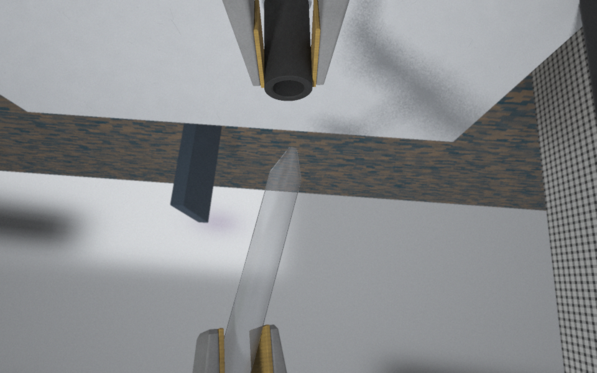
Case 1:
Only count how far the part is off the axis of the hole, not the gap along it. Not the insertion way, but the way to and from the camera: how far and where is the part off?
2.2 mm too close to the camera

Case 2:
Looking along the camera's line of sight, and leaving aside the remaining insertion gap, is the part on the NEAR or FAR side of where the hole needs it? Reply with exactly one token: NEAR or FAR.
NEAR

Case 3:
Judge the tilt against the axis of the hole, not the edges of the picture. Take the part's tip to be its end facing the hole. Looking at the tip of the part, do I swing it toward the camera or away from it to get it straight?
Away

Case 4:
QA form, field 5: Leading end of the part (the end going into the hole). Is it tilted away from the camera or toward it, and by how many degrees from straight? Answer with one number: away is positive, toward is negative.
-4°

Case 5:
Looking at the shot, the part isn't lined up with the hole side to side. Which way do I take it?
Left

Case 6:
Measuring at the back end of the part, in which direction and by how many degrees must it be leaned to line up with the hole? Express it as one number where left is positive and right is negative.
-16°

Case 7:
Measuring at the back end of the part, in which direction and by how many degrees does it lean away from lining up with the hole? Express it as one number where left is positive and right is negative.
+16°

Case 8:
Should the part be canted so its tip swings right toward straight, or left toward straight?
Left
